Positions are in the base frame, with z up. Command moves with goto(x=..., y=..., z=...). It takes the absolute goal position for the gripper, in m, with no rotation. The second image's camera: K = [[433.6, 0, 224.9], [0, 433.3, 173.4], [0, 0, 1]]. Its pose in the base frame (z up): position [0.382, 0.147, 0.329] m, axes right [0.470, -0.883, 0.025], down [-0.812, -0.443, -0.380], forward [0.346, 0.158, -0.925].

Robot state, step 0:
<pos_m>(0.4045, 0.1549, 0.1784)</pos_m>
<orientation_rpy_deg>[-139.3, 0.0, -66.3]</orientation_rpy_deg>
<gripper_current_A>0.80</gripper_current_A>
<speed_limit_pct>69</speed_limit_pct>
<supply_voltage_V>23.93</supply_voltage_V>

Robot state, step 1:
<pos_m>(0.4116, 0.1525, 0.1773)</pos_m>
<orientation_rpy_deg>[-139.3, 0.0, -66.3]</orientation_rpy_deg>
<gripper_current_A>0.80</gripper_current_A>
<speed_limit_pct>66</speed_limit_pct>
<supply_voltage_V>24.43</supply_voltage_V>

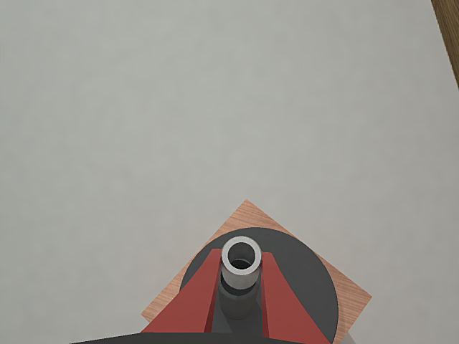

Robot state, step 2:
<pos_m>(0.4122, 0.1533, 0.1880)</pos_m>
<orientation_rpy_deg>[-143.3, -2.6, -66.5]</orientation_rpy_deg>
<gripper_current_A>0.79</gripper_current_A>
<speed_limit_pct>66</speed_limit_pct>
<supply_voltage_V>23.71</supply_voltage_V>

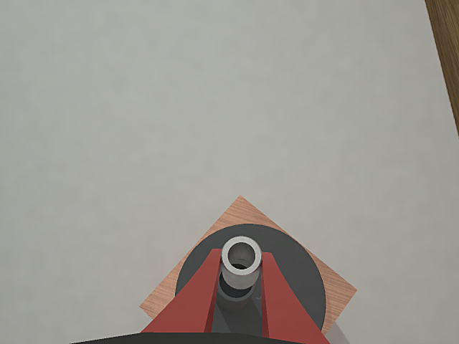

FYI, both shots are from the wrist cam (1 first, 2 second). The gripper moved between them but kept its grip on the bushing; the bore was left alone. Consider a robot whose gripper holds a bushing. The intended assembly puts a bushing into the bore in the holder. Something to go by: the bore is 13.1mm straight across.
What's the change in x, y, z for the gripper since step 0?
(0.0077, -0.0016, 0.0096)

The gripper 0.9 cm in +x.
goto(x=0.4212, y=0.1533, z=0.1880)
